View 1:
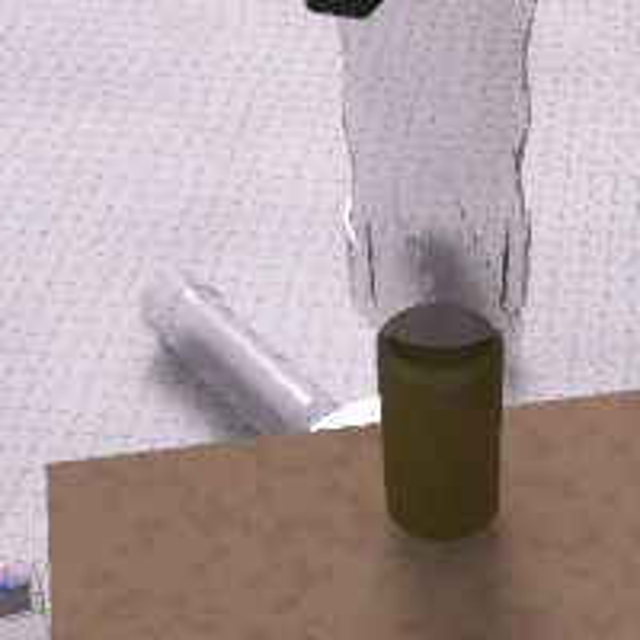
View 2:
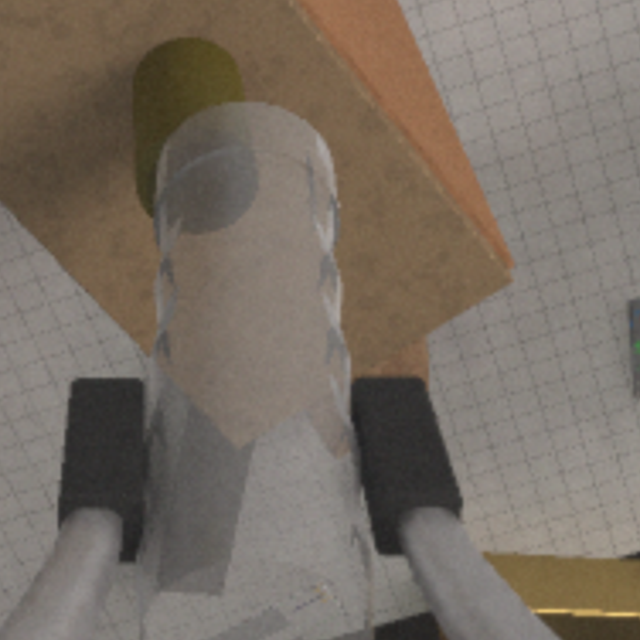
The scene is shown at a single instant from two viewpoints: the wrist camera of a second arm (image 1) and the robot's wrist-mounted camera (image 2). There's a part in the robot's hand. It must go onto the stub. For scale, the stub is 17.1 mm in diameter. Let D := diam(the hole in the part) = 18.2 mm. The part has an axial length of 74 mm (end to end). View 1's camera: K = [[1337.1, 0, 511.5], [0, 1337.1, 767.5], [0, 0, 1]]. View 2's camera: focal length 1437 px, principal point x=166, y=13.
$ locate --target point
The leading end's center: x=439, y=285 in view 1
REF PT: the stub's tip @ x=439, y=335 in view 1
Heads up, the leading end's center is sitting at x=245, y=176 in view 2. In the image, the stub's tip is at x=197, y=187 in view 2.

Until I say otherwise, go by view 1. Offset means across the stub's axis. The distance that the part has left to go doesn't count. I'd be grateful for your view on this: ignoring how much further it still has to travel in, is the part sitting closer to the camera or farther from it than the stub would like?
farther
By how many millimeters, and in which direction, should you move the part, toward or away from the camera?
6.9 mm toward the camera
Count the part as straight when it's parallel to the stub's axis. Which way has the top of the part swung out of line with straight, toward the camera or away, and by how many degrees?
Toward the camera, 5°
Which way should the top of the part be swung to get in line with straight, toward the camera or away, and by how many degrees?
Away from the camera, 5°
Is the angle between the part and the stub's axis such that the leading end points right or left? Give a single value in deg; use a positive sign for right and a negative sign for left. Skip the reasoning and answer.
0
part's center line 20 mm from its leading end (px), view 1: x=437, y=151
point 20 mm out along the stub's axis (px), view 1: x=436, y=195
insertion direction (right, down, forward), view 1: [-0.03, 0.56, 0.83]
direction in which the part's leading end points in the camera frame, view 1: [-0.04, 0.49, 0.87]
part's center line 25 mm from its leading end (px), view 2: x=247, y=293
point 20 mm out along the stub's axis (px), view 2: x=206, y=272
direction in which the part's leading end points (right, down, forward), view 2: [0.04, -0.45, 0.89]
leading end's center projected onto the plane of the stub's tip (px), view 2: x=243, y=166
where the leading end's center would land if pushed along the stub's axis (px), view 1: x=439, y=301
